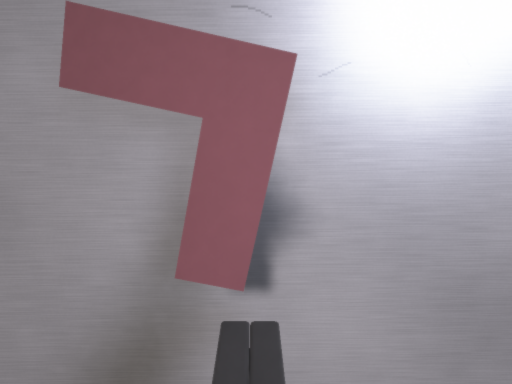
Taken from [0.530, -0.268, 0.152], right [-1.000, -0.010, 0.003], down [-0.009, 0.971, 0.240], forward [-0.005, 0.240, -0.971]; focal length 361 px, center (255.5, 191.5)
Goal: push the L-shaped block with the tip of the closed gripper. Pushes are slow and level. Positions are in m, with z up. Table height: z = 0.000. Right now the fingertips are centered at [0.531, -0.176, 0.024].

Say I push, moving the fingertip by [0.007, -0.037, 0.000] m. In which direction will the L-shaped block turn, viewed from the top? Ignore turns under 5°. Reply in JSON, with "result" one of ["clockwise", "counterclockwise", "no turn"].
{"result": "no turn"}

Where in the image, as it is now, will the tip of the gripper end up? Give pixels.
[231, 250]

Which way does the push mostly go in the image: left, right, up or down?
up

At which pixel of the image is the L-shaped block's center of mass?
[205, 132]

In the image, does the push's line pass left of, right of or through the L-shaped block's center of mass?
Through it
